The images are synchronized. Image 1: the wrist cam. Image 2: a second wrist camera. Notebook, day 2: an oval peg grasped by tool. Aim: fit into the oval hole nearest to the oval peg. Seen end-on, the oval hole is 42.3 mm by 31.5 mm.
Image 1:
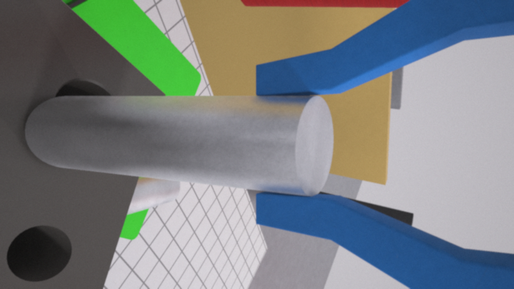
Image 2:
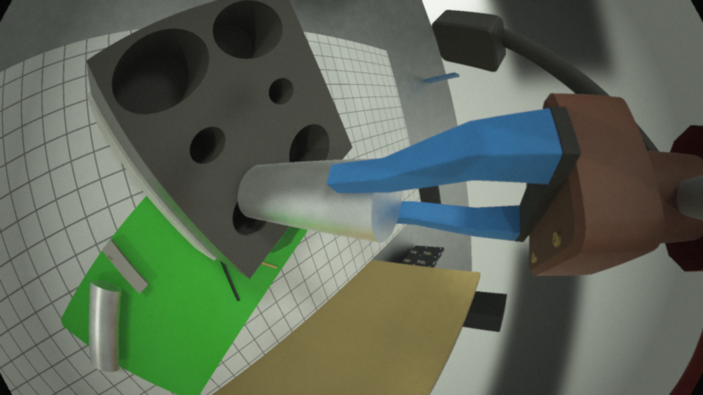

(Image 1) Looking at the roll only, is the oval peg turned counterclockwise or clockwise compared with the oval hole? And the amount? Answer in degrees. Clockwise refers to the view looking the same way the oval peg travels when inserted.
Counterclockwise, 23 deg

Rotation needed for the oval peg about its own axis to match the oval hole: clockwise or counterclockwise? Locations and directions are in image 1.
Clockwise

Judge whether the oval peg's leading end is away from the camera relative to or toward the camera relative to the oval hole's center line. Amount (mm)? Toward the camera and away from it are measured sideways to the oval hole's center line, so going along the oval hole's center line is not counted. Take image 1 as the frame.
Toward, 14 mm

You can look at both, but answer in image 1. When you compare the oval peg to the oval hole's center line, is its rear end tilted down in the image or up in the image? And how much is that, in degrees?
0 deg

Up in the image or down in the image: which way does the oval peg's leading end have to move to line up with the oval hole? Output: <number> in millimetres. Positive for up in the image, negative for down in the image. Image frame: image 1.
6

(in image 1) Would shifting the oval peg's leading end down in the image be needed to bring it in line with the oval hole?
No

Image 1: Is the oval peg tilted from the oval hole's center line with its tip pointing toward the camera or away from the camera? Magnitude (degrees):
Away, 1 deg
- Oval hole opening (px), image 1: (94, 118)
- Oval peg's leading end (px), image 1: (72, 132)
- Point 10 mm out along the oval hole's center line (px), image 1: (110, 118)
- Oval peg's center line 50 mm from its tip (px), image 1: (166, 137)
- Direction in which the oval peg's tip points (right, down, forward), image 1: [-0.91, -0.05, 0.42]
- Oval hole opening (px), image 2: (254, 210)
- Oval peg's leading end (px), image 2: (256, 190)
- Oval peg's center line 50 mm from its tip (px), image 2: (301, 193)
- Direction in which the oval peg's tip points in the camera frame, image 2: [-0.82, -0.05, 0.56]
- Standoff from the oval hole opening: 2 mm
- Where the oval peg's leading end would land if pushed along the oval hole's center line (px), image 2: (254, 190)
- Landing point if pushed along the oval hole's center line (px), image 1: (68, 132)

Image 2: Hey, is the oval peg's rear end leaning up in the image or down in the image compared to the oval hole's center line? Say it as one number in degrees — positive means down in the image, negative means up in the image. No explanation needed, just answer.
-1

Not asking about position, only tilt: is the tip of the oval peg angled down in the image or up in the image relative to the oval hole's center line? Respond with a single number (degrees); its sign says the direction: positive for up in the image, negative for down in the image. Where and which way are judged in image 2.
-1
